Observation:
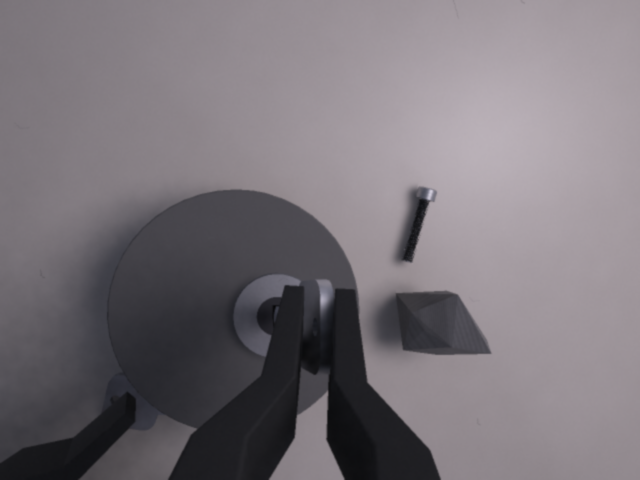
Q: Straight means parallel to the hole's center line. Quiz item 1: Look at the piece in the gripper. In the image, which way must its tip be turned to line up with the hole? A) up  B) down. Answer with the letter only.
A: A

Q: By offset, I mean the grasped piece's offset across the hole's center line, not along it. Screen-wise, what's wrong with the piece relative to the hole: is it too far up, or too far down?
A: It's too far up on the screen.

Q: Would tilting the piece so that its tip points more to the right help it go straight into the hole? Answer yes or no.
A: yes

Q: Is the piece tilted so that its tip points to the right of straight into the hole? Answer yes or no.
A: no
